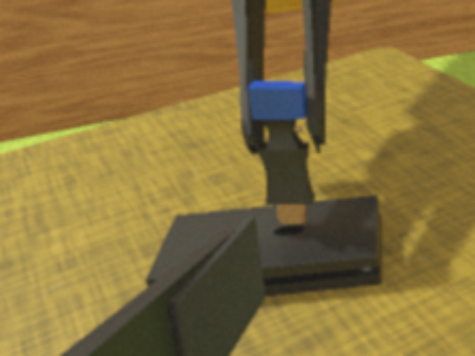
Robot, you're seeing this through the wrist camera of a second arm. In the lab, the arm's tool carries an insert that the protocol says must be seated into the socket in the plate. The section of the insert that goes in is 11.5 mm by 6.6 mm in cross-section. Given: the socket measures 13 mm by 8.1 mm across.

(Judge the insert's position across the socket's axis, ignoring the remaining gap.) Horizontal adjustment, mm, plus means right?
-2 mm
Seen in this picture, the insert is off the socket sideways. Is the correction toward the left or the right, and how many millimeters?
Toward the left, 2 mm
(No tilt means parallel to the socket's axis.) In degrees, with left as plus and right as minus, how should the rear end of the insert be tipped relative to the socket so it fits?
+6.8°
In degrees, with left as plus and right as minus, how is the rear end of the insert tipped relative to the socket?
-6.8°
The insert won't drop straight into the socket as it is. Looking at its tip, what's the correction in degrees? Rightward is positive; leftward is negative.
+6.8°
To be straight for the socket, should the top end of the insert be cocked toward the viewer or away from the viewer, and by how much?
Toward the viewer, 4.8°
